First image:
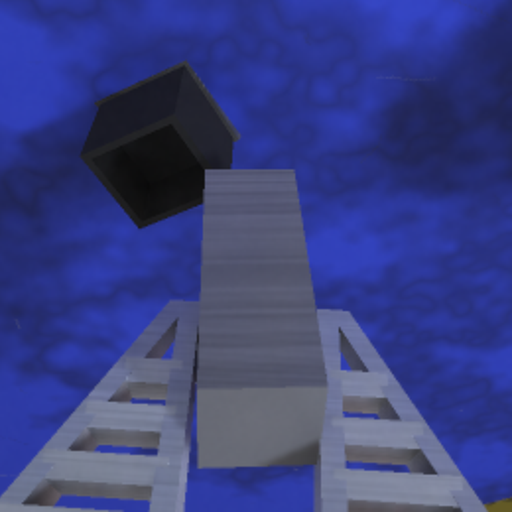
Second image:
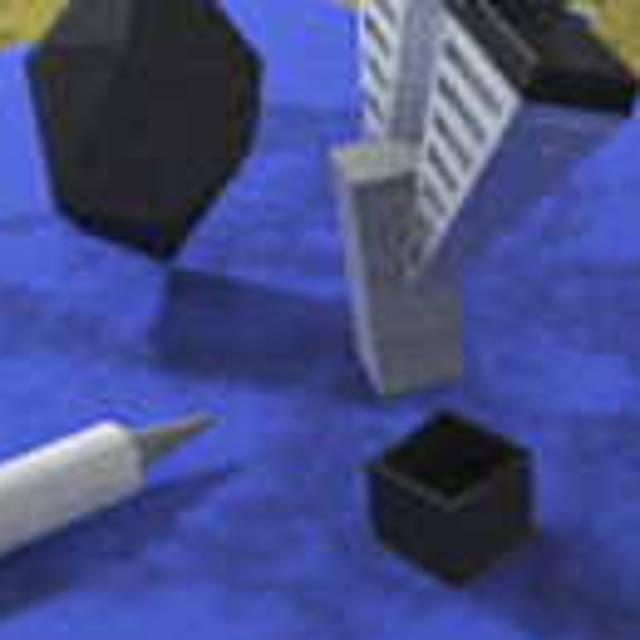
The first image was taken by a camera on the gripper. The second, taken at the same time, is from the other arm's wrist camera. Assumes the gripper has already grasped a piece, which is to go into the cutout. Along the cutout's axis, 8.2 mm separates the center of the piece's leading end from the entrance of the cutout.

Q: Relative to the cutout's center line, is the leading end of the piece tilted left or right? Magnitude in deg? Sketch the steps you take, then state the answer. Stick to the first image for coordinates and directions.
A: Leading end at (248, 204)
30 mm back along its center line: (256, 348)
If it were straight, that would be at (244, 352)
The difference has a component of 11.3 px right
At about 7.07 px/mm, that's 11.3 / 7.07 = 1.6 mm
Its tail end leans asin(1.6 / 30) = 3° that way, so its leading end points left
=> 3° left
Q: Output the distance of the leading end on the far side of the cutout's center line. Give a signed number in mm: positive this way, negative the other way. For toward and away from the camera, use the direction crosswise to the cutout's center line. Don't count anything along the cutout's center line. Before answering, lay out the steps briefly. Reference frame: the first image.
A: The first image: leading end at (248, 204), cutout at (155, 174)
The second image: leading end at (411, 365), cutout at (448, 456)
Let g be the gap along the axis, d the offset away from the first image's camera, and s the offset to the right in the first image
s ≈ 17.9 mm
In the first image it looks 1.9 mm out along the axis: 0.66 g + 0.75 d - 0.08 s = 1.9
In the second image it looks -5.7 mm across the axis (right is positive): 0.99 d - 0.17 s = -5.7
Solving: g = 8.1 mm, d = -2.7 mm
=> -2.7
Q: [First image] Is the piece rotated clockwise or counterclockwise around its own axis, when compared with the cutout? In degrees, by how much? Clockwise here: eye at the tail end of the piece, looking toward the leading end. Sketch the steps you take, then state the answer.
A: Across its leading end, its midline runs from (205, 204) to (291, 203)
Matched to the cutout, that would run from (210, 220) to (287, 186)
So it's rolled about 30° clockwise
=> 30° clockwise
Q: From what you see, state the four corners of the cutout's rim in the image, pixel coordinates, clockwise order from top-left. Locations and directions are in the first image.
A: (91, 159), (171, 123), (218, 190), (141, 221)
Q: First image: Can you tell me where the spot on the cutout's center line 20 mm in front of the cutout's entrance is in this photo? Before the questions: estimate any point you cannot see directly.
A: (138, 253)
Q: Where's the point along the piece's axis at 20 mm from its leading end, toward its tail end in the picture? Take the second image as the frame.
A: (399, 269)
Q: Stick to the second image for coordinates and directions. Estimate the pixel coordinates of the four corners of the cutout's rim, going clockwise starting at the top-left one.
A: (377, 461), (445, 414), (519, 451), (452, 502)
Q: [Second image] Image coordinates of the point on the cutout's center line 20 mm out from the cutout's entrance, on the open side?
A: (442, 363)
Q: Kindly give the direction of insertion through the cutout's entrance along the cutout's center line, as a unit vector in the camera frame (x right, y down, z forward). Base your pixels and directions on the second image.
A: [0.01, 0.81, 0.58]
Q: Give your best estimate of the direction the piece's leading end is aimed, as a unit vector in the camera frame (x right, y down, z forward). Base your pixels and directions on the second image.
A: [0.06, 0.84, 0.55]
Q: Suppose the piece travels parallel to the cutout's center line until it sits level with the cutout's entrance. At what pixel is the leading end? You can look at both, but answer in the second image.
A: (414, 402)
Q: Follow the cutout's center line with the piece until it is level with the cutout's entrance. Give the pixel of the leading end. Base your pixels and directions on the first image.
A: (249, 174)
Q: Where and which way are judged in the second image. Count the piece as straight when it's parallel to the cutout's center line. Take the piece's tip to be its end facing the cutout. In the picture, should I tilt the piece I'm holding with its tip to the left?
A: Yes
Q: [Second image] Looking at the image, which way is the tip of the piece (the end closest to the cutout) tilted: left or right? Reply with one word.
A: right
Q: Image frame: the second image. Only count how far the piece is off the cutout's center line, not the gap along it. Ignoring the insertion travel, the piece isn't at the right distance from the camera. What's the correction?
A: Bring it closer to the camera.
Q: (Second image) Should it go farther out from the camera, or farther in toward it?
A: Farther in toward the camera, 17.3 mm.
